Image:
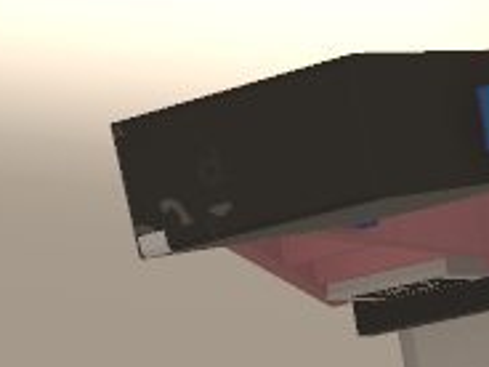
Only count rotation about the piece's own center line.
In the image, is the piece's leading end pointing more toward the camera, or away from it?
Toward
